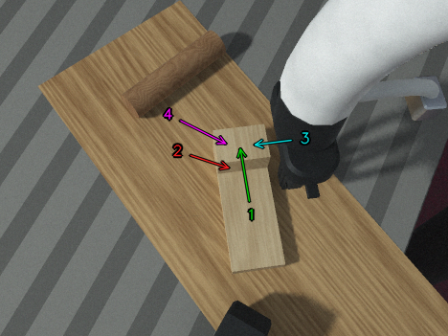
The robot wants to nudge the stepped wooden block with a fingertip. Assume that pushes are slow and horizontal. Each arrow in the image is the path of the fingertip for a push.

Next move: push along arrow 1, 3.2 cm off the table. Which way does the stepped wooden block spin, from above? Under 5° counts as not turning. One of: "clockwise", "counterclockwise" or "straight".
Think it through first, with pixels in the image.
The push goes from (249, 201) to (240, 149).
In the image, it goes mostly up.
The center of mass is at (244, 182). Projected to the push's height, it's at (245, 177).
The push's line passes through the center of mass.
Pushing up, through the center of mass, slides it with almost no turn.
Answer: straight
